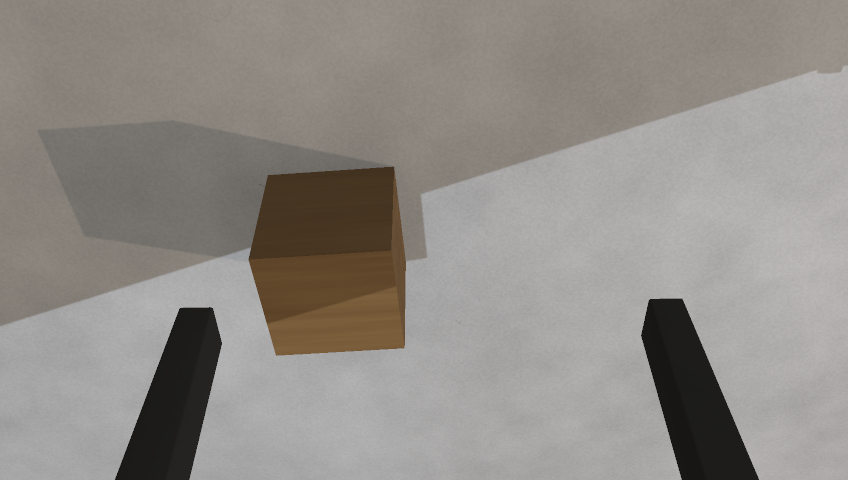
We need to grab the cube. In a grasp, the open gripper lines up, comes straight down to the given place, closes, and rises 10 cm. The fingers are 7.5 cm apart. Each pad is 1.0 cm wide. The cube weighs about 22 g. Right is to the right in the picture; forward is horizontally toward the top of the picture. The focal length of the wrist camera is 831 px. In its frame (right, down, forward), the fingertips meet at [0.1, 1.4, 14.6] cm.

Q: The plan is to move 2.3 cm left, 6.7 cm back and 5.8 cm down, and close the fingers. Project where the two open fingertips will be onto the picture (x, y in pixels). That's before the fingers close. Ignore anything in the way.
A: [210, 342] and [477, 337]

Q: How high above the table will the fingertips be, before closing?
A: 1.7 cm

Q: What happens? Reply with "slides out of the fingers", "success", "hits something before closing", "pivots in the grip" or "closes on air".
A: closes on air
